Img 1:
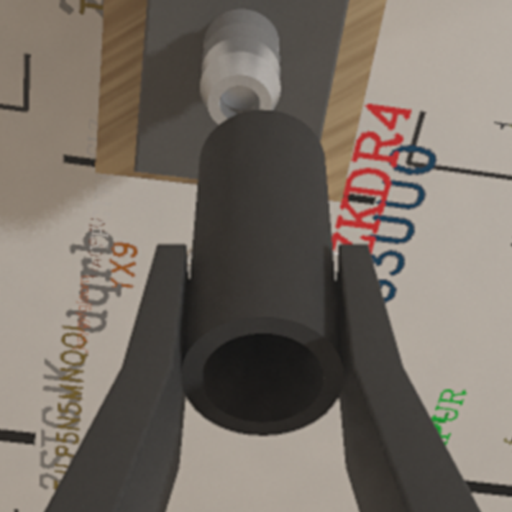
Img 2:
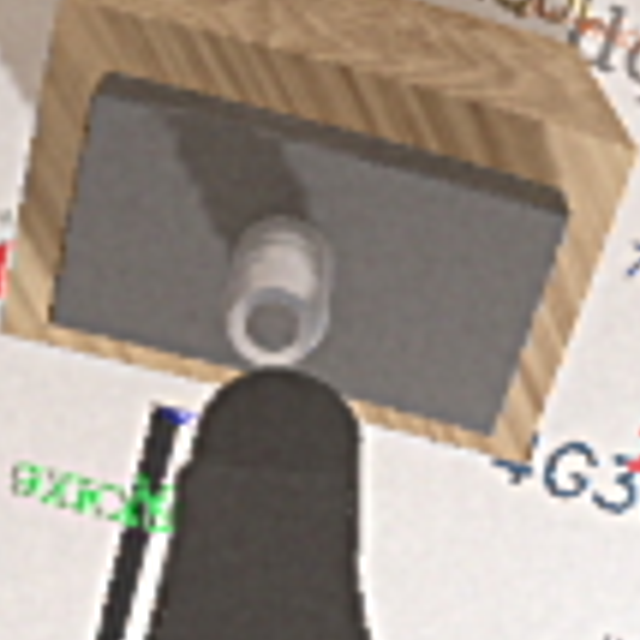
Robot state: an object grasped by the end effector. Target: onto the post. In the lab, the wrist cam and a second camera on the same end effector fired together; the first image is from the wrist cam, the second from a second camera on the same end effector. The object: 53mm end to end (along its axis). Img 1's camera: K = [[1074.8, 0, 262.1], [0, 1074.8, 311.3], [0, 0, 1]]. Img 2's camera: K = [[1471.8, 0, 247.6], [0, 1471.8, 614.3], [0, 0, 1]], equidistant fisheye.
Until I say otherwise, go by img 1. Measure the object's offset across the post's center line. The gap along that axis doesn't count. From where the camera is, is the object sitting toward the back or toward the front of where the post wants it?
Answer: front
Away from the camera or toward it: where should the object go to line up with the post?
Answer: Away from it
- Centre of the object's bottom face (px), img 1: [262, 164]
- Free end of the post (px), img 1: [239, 104]
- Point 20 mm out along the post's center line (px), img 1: [237, 159]
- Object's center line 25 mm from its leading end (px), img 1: [262, 252]
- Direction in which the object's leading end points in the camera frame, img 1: [0.00, -0.64, 0.77]
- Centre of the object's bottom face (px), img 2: [278, 444]
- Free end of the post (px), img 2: [272, 327]
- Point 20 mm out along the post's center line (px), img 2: [262, 388]
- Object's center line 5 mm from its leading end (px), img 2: [275, 463]
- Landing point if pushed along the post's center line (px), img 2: [289, 357]
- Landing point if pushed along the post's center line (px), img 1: [262, 89]
